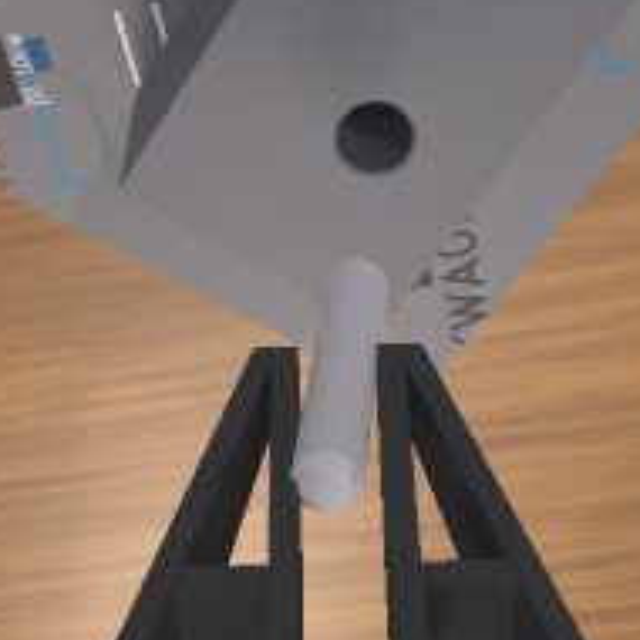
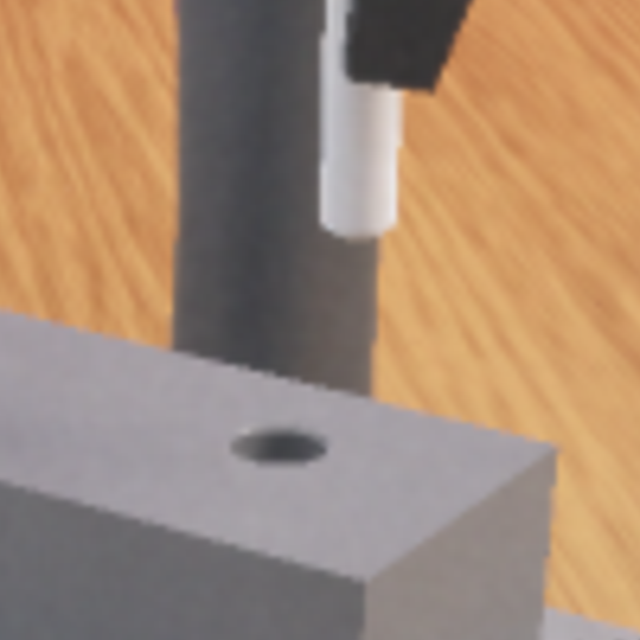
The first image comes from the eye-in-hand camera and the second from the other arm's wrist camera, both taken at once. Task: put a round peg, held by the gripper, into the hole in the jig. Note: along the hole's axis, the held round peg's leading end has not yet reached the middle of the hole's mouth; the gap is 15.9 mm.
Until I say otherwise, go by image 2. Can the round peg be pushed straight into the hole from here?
Not yet. Tilt the round peg's tail end 6° away from the camera, pivoting on its leading end. Move the round peg 4 mm left and 2 mm away from the camera. Then push it straight in.
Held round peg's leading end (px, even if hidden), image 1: (358, 282)
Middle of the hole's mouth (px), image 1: (375, 139)
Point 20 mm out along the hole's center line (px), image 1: (384, 259)
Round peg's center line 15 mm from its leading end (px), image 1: (341, 385)
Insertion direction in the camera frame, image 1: [0.00, -0.59, 0.80]
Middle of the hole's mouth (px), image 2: (277, 444)
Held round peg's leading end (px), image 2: (357, 228)
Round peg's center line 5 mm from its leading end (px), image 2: (359, 155)
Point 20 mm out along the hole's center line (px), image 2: (291, 157)
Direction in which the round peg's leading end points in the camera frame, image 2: [0.03, 0.82, 0.58]
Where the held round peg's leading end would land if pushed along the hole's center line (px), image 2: (344, 455)
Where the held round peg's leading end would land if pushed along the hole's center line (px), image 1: (352, 185)
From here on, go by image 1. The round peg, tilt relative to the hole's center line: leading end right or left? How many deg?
Right, 6°
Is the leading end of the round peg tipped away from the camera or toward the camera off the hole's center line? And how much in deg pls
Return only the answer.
Away, 2°
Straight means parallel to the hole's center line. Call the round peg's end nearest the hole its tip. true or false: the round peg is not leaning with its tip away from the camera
false
